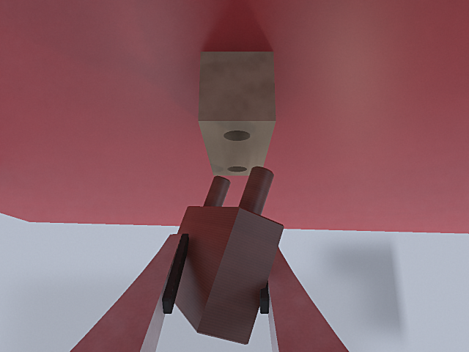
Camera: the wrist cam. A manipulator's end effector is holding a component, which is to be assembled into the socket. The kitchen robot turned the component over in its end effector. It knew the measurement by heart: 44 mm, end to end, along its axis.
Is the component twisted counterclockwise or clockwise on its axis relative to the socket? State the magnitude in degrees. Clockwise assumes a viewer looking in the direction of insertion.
clockwise, 25°

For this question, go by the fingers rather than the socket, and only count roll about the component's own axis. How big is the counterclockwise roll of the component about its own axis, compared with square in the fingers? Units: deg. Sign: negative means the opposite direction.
-25

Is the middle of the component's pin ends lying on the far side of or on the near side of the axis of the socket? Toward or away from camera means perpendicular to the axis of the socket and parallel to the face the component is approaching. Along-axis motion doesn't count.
far side

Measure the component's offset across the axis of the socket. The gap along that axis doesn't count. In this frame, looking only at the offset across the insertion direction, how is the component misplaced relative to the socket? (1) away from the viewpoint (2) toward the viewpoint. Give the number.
1

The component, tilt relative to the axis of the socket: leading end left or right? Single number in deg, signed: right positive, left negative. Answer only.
19

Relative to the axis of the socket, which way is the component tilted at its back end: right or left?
left
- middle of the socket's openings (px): (237, 155)
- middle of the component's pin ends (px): (240, 175)
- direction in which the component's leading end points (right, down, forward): [0.33, -0.92, 0.23]
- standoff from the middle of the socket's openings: 5 mm
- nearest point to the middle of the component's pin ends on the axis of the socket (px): (237, 170)
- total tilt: 19°
